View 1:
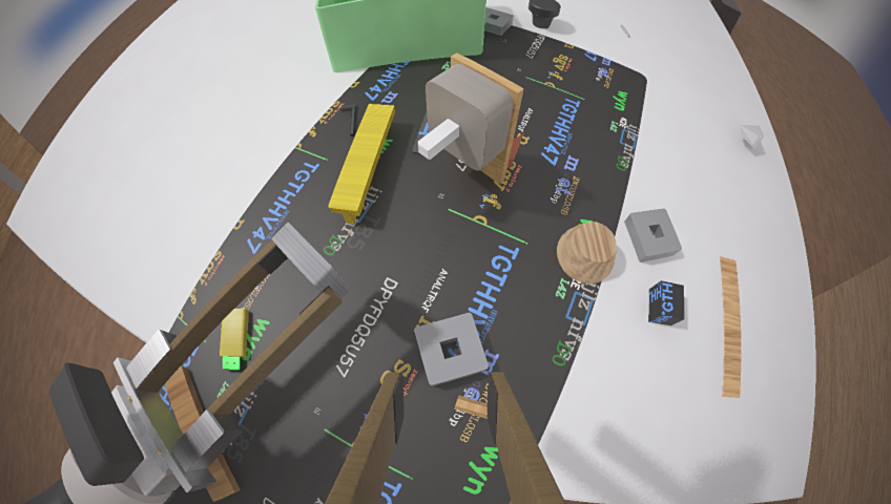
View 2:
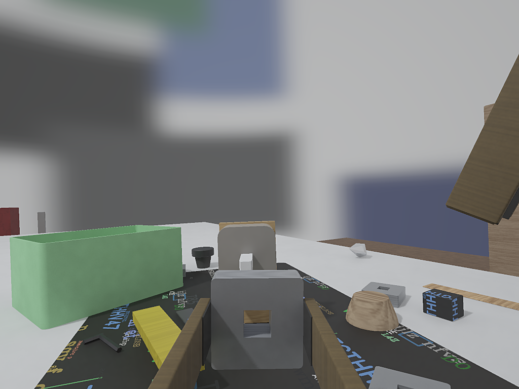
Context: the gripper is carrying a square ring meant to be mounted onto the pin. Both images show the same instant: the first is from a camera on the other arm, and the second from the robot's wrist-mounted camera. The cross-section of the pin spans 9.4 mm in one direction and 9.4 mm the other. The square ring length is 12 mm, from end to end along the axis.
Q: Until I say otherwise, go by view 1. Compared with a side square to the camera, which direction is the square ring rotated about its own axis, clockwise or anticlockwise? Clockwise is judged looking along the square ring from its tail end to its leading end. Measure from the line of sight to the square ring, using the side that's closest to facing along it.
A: anticlockwise
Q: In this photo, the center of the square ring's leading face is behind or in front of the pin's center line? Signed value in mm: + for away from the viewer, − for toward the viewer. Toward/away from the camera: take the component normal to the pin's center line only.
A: -4.3
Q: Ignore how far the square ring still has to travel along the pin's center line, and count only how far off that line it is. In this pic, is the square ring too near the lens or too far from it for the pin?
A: Too near
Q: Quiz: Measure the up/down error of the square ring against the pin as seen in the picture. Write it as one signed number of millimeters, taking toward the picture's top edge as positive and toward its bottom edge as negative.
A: -6.9 mm
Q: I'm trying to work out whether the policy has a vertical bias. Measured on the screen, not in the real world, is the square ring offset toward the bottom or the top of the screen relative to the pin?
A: Bottom
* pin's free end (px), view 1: (423, 151)
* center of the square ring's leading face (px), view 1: (320, 256)
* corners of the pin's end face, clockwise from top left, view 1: (418, 144), (427, 150), (428, 158), (418, 152)
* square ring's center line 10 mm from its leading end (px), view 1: (307, 270)
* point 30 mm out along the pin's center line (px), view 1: (385, 182)
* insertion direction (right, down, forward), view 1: [0.68, -0.67, 0.30]
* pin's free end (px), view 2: (245, 266)
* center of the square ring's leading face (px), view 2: (256, 311)
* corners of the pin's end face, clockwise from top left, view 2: (240, 261), (250, 261), (251, 271), (240, 272)
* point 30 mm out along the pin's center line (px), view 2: (243, 277)
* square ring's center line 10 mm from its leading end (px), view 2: (257, 321)
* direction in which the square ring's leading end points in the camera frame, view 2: [-0.02, -0.03, 1.00]
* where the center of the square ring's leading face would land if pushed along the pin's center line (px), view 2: (256, 266)
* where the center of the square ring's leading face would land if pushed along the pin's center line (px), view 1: (433, 158)
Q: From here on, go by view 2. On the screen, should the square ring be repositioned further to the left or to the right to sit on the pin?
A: It should be repositioned further to the left.
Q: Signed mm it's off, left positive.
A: -8.1 mm
